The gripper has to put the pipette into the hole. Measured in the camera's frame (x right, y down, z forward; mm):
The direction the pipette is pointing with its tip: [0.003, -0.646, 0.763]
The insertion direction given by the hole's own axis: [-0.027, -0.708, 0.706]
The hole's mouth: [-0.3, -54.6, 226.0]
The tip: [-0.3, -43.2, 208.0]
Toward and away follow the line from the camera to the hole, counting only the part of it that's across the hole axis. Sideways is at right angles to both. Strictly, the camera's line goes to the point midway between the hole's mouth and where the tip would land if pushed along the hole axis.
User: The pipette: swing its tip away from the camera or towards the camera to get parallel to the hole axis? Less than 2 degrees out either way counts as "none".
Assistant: Towards
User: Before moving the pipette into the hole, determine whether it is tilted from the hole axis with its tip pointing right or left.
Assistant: Right
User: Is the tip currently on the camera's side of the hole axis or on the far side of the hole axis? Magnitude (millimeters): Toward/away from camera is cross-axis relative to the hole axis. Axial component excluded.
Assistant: Camera's side, 4.8 mm
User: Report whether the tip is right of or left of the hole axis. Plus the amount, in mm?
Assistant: Left, 0.4 mm
